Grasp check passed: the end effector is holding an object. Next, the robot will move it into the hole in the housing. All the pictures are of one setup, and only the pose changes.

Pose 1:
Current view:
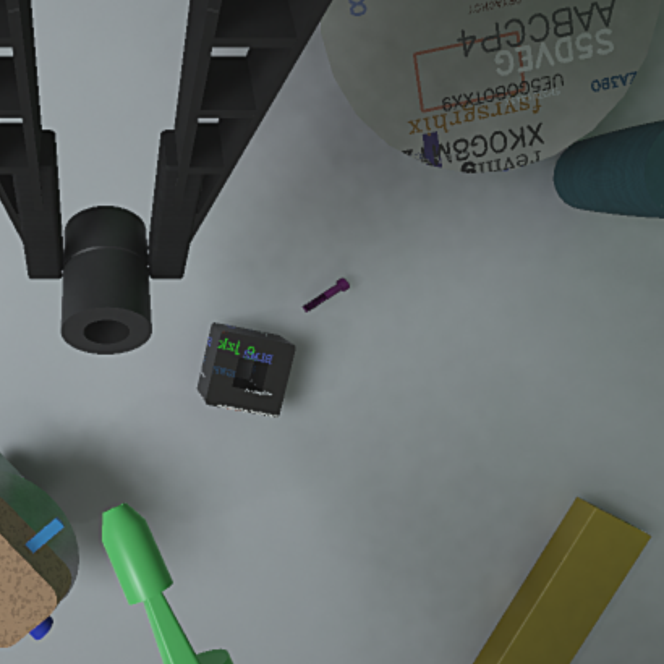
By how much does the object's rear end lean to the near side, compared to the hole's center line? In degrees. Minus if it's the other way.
-18

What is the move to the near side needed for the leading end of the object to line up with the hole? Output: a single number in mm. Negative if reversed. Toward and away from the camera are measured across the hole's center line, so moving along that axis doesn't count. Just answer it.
12.4

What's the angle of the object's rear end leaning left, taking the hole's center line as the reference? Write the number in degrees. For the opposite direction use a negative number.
-24
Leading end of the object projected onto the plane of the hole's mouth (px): (111, 362)

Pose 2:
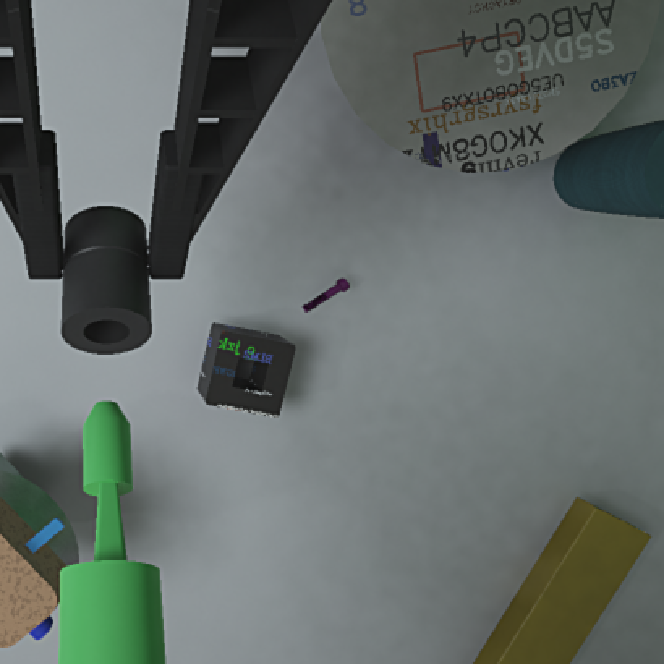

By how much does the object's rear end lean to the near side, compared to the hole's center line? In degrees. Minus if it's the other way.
0

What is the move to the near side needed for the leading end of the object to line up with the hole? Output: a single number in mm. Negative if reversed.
4.7

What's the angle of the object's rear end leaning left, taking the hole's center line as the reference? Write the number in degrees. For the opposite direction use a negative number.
-1
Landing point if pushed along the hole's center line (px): (105, 344)

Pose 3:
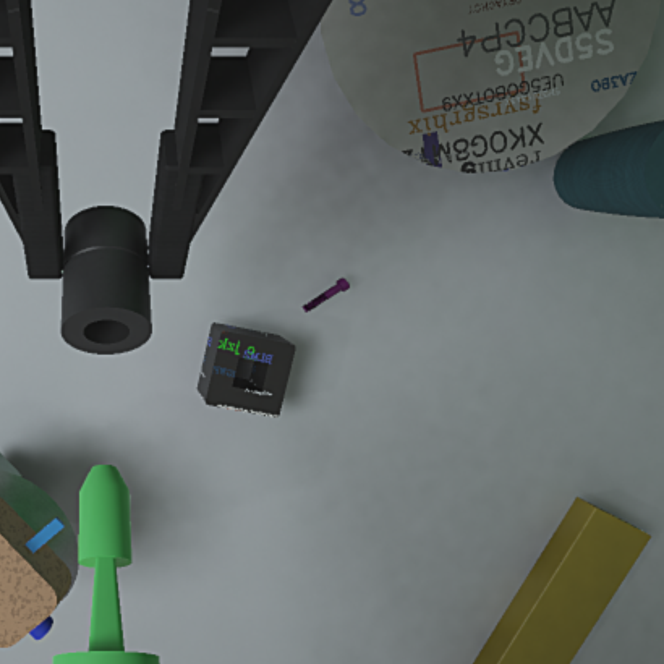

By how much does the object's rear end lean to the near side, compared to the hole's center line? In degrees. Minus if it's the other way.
0

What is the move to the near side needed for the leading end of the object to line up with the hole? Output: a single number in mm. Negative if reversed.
4.6

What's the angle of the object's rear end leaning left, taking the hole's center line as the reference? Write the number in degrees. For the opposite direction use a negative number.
0
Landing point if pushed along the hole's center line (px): (103, 344)

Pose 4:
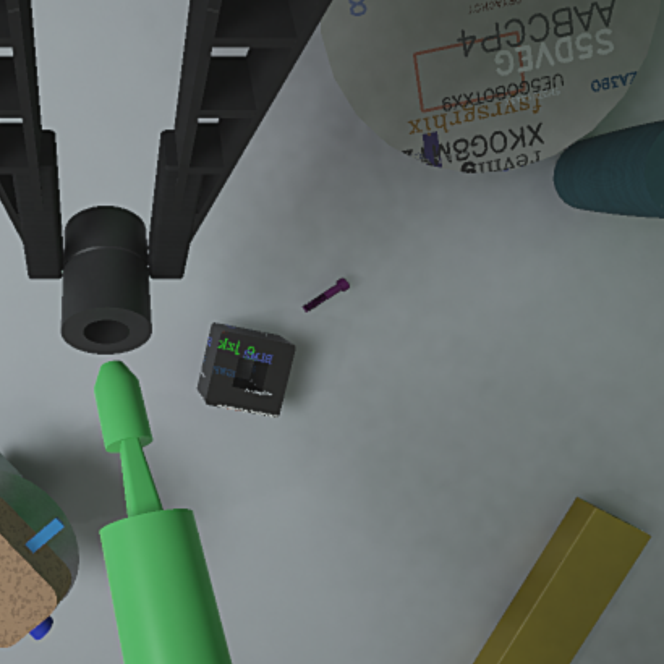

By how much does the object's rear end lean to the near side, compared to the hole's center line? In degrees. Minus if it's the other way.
-5

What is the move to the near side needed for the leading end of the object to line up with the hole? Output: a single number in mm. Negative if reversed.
2.6

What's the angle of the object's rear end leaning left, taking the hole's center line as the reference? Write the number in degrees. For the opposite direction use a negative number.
-11
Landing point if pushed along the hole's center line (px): (111, 339)
